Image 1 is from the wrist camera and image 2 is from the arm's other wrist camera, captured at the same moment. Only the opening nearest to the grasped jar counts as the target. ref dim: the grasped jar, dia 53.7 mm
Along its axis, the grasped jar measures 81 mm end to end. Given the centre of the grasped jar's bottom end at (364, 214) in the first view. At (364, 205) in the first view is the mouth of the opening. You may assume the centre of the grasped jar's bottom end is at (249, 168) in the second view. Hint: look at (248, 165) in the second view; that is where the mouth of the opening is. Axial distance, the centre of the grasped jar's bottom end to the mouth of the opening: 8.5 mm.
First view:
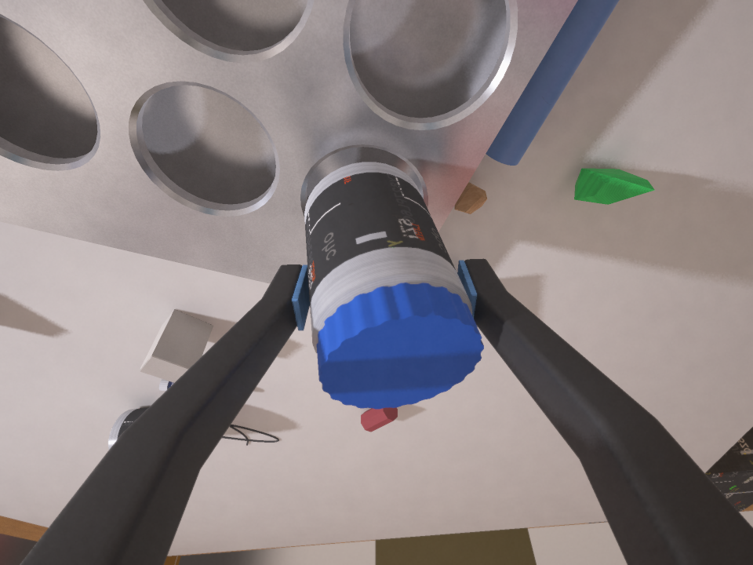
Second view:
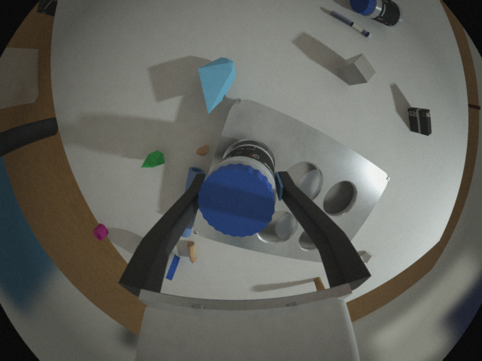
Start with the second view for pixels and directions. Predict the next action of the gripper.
Swing the grasped jar's tail end 9.1° right and 2.1° to the far side, pivoting on its leading end. Shift the grasped jar 1 mm to the near side. Then push it straight in.
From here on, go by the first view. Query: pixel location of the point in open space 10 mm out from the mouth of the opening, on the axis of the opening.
(364, 218)
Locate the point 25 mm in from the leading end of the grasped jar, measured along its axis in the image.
(373, 249)
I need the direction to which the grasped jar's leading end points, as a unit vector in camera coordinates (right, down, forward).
[-0.18, -0.70, 0.69]
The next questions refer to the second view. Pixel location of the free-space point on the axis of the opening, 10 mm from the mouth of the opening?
(249, 168)
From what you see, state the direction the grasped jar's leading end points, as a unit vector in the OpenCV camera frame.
[0.16, -0.37, 0.92]
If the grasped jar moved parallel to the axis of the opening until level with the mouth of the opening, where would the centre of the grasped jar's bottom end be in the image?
(248, 166)
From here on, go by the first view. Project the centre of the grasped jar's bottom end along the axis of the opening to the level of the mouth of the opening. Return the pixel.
(364, 203)
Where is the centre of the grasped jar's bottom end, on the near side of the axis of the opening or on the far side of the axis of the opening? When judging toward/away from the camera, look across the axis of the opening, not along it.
near side
